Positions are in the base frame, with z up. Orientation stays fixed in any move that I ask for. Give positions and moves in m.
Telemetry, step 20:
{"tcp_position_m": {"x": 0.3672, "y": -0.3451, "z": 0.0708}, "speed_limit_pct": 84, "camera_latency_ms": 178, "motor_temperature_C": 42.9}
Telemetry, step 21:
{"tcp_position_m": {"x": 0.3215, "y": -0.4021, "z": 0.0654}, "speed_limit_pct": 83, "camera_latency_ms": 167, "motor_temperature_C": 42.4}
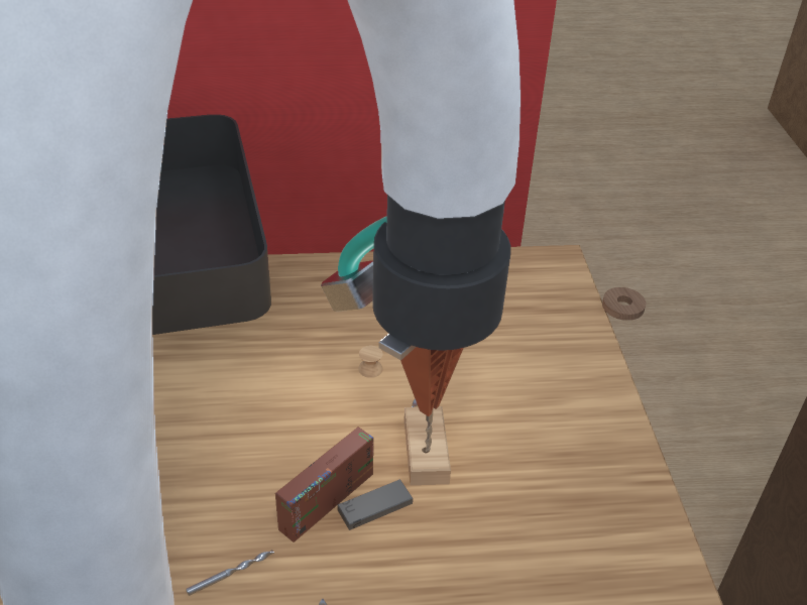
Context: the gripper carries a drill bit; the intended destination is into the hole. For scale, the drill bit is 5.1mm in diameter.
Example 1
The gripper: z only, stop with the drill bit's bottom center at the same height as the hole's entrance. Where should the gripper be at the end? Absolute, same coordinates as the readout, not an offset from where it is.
{"x": 0.3215, "y": -0.4021, "z": 0.0631}

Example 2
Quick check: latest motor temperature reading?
42.4 C

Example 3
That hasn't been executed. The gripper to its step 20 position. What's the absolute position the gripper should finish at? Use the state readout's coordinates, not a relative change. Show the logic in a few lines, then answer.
Now at {"x": 0.3215, "y": -0.4021, "z": 0.0654}
Move by {"x": 0.0457, "y": 0.0570, "z": 0.0054}
x: 0.3215 + 0.0457 = 0.3672
y: -0.4021 + 0.0570 = -0.3451
z: 0.0654 + 0.0054 = 0.0708
So: {"x": 0.3672, "y": -0.3451, "z": 0.0708}

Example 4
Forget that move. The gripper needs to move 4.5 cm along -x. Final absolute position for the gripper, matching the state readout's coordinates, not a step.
{"x": 0.2765, "y": -0.4021, "z": 0.0654}
